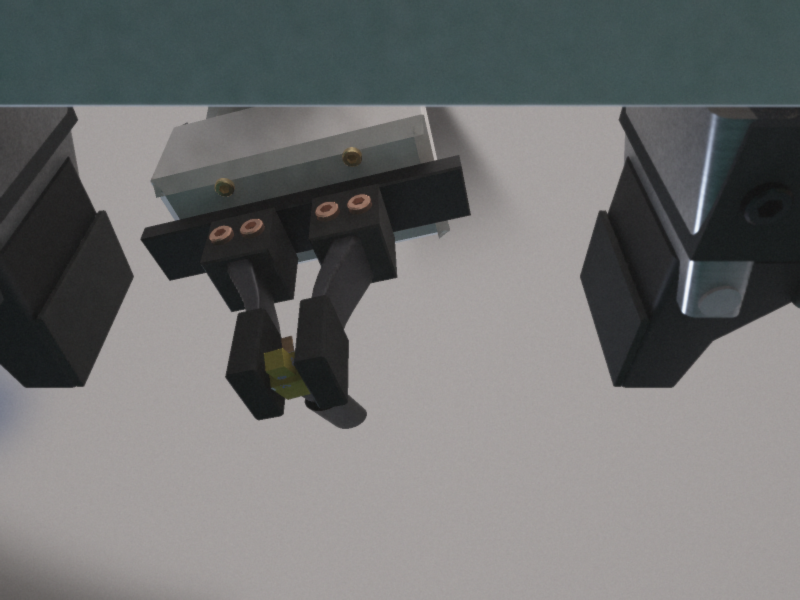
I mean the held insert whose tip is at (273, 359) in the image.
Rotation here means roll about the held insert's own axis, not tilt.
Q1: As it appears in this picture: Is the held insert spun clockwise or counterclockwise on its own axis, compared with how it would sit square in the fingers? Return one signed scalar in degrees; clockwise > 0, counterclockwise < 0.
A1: -4.6
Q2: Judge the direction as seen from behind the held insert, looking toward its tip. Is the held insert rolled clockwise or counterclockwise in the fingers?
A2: Clockwise
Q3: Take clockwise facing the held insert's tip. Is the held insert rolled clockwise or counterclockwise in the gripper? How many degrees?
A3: Counterclockwise, 4.6 degrees
